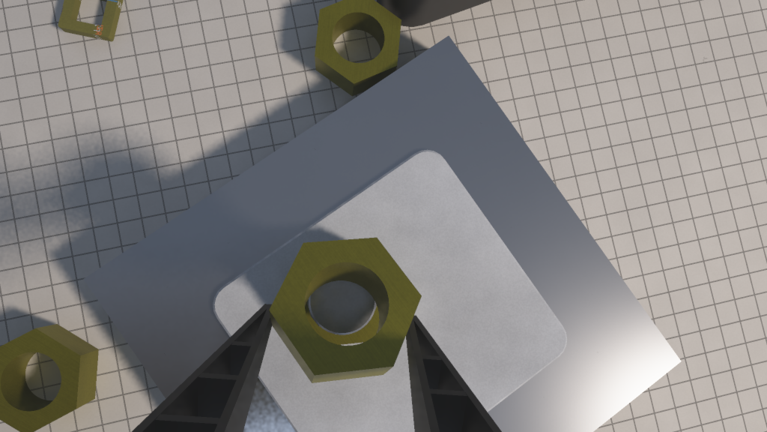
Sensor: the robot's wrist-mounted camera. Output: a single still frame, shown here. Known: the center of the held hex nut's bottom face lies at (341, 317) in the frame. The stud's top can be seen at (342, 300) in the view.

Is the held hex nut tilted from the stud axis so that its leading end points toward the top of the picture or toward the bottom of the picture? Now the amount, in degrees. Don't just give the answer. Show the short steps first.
Leading end at (341, 317)
20 mm back along its center line: (347, 303)
If it were straight, that would be at (342, 323)
The difference has a component of 19.9 px toward the top of the picture
At about 3.51 px/mm, that's 19.9 / 3.51 = 5.7 mm
Its tail end leans asin(5.7 / 20) = 17° that way, so its leading end points toward the bottom of the picture
Final answer: 17° down
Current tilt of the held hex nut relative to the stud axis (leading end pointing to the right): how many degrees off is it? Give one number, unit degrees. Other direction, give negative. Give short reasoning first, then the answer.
Leading end at (341, 317)
20 mm back along its center line: (347, 303)
If it were straight, that would be at (342, 323)
The difference has a component of 4.3 px to the right
At about 3.48 px/mm, that's 4.3 / 3.48 = 1.2 mm
Its tail end leans asin(1.2 / 20) = 3° that way, so its leading end points to the left
Final answer: -3
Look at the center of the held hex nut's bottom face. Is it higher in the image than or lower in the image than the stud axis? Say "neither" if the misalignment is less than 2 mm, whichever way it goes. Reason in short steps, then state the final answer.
Leading end at (341, 317), stud at (342, 300)
Gap along the axis ≈ 9.7 mm
Pushed straight on, it lands at (340, 315)
Its miss has a component of 14.8 px toward the bottom of the picture
Scale that way ≈ 3.0 px/mm
Offset = 14.8 / 3.0 = 4.9 mm
Final answer: Lower
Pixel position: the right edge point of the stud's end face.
(374, 300)
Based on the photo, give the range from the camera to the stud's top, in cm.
20.2 cm
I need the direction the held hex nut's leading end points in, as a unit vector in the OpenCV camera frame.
[-0.15, 0.37, 0.92]
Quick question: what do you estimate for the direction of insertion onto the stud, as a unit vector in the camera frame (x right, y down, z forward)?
[-0.09, 0.09, 0.99]
